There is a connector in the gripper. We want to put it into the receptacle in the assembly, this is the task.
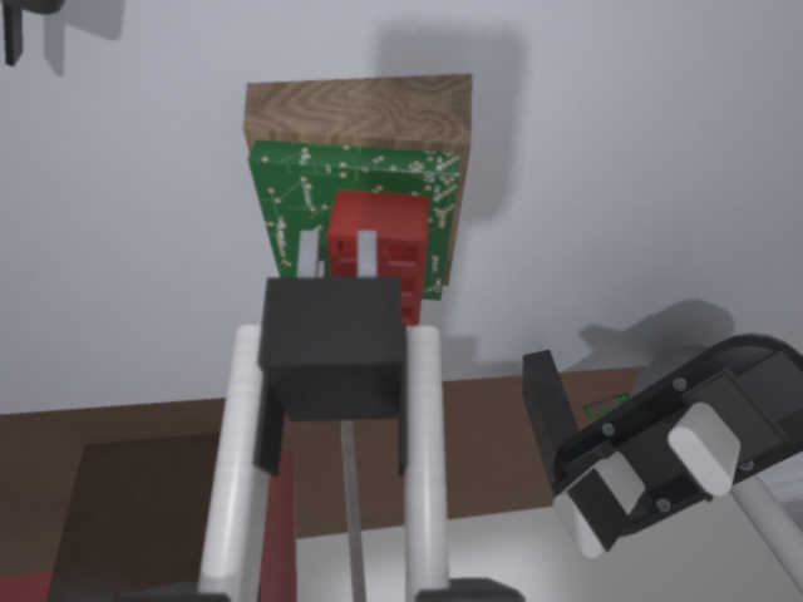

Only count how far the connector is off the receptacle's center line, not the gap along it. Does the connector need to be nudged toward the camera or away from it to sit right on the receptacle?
Away from it

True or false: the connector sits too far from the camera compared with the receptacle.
False

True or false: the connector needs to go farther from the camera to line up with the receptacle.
True

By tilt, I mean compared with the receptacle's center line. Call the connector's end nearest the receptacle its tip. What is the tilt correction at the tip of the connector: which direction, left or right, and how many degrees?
Right, 7°

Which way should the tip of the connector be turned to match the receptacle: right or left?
Right

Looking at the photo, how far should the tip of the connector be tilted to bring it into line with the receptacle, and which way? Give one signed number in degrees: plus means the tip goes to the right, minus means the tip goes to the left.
7°

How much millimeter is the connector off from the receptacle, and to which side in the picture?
9.0 mm to the left

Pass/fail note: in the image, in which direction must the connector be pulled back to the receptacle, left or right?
Right

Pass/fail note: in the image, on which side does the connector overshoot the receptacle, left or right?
Left

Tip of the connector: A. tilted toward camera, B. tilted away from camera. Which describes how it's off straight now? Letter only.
A

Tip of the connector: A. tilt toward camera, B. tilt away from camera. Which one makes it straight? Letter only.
B

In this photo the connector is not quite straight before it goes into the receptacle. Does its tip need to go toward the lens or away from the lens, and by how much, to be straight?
Away from the lens, 7°
